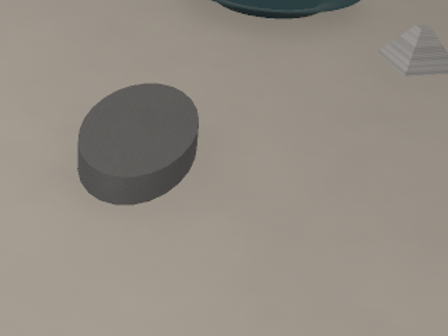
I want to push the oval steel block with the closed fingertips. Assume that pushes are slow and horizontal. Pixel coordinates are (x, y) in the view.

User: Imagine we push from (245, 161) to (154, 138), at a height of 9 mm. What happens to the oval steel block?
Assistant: It slides along with almost no turn.
